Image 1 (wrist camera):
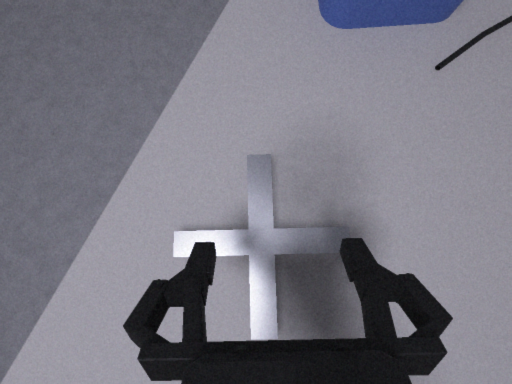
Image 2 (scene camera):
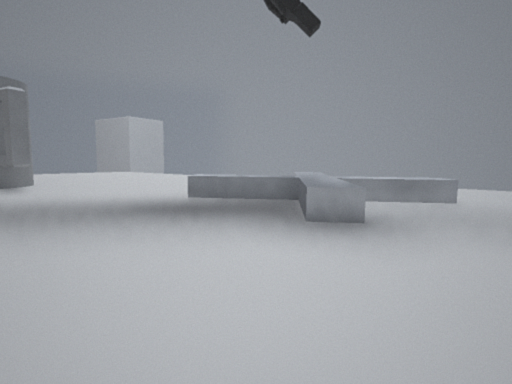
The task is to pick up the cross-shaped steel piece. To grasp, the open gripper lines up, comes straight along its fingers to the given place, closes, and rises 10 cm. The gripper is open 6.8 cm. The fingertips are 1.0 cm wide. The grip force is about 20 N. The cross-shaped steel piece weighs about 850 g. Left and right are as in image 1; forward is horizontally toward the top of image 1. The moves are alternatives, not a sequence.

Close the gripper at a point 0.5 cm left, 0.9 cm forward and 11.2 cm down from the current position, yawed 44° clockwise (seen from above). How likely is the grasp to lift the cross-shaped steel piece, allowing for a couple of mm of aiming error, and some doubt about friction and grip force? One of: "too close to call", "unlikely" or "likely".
too close to call

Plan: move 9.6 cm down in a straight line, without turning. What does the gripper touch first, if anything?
Nothing

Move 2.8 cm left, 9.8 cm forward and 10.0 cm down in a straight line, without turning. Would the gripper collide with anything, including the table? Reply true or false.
false
